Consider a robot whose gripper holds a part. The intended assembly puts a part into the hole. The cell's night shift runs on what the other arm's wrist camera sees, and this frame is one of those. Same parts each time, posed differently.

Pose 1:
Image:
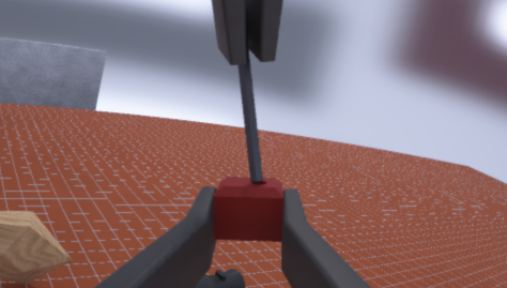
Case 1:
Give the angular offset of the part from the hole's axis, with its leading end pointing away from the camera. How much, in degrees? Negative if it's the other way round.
-12.7
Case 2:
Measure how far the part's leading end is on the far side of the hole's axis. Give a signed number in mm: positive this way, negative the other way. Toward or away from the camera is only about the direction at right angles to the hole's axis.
-0.9
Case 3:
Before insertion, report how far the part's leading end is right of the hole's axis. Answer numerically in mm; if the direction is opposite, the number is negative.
-0.7
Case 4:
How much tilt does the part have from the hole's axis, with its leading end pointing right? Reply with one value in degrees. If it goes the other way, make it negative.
+7.6
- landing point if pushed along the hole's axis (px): [257, 183]
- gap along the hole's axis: 0.6 mm

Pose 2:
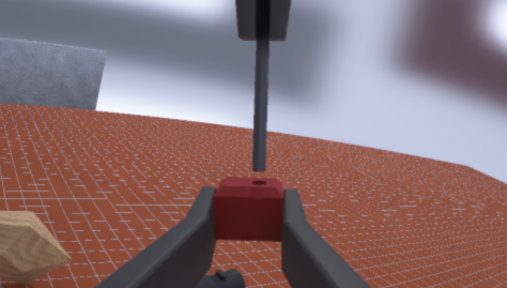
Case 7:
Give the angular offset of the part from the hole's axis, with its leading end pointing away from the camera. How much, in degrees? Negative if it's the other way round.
-8.4
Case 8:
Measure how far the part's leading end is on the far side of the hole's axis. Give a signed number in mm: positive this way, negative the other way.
-2.4
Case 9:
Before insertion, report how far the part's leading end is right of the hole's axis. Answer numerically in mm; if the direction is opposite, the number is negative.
-0.2
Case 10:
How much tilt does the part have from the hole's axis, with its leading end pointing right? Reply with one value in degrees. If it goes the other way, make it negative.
-0.4
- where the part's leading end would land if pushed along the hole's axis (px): [258, 184]
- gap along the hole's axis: 4.1 mm

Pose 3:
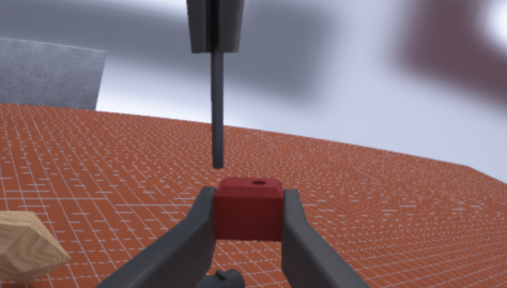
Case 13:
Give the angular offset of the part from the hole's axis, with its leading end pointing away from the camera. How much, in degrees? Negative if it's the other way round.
+2.0
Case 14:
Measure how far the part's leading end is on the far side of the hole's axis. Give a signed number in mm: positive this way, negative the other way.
+17.7
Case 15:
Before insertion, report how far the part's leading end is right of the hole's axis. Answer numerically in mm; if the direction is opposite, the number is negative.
-13.0
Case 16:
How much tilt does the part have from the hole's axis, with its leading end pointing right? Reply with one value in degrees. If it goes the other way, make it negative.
+1.0
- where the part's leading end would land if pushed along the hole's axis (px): [218, 168]
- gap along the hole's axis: 0.2 mm

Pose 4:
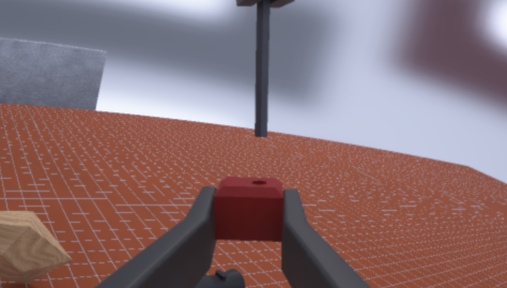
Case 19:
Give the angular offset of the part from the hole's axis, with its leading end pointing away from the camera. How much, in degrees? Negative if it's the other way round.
0.0
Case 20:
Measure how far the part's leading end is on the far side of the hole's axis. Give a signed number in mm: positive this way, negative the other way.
+0.1
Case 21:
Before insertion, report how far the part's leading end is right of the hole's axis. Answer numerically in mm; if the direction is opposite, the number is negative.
+0.2
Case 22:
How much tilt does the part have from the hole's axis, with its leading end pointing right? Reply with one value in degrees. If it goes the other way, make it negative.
+0.6
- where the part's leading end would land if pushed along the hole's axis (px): [260, 182]
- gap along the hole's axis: 14.0 mm
